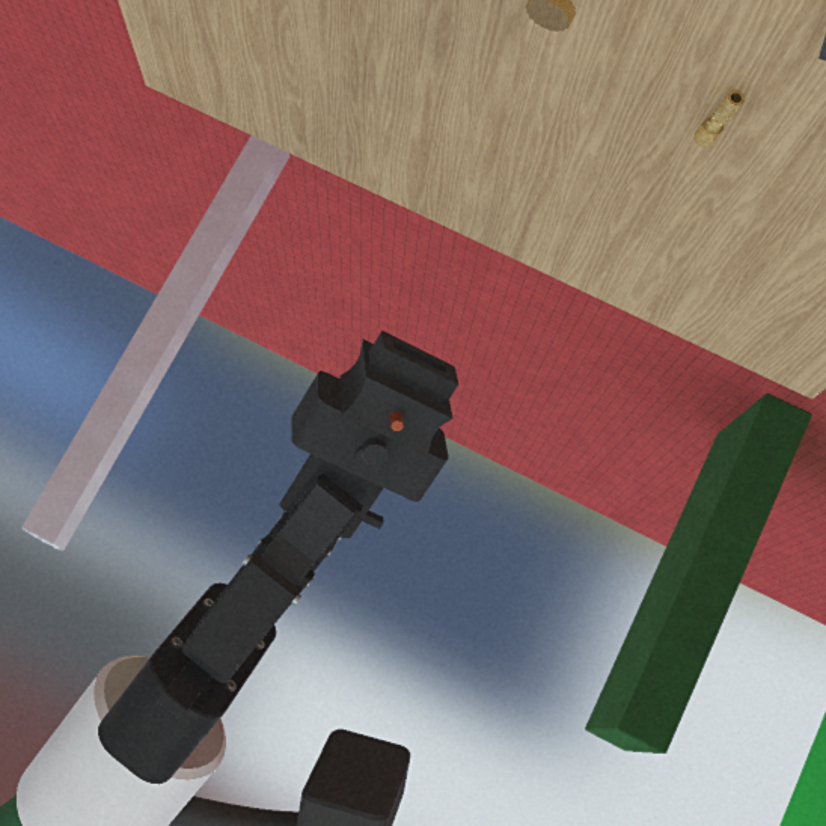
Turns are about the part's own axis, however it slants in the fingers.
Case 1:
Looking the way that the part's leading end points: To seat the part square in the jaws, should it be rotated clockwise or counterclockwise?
counterclockwise

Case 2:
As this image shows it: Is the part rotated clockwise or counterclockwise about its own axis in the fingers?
counterclockwise

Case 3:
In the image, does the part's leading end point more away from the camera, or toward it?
toward
